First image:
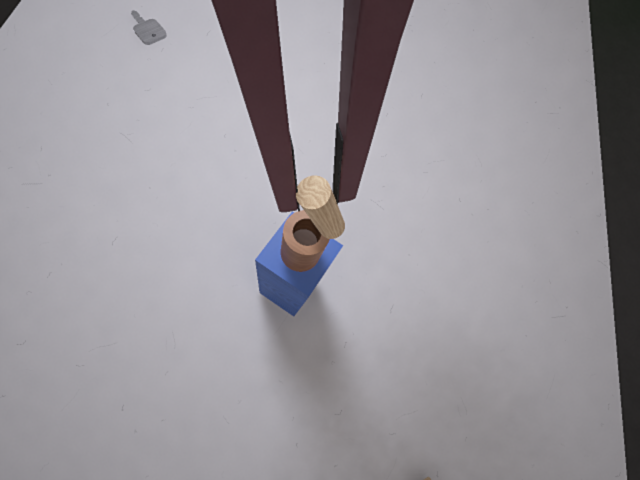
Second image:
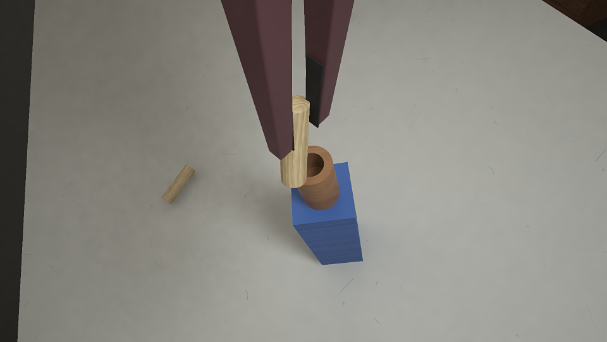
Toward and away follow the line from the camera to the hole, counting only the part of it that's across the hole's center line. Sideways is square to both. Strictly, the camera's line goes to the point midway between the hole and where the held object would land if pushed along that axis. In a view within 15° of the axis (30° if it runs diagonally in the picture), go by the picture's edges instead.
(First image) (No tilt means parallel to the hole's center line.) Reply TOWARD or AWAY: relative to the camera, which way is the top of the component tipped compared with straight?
TOWARD
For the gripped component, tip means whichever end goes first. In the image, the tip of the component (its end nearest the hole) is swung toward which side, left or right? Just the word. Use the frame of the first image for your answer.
right
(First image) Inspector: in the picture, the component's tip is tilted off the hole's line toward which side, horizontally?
Right
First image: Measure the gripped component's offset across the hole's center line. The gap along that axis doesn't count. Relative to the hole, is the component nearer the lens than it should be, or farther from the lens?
Farther
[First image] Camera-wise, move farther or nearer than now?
Nearer
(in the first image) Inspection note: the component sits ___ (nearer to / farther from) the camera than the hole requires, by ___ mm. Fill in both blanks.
Farther from, 5.8 mm
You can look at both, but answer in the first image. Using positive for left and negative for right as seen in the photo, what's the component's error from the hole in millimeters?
-9.0 mm
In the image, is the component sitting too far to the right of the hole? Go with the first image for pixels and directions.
Yes
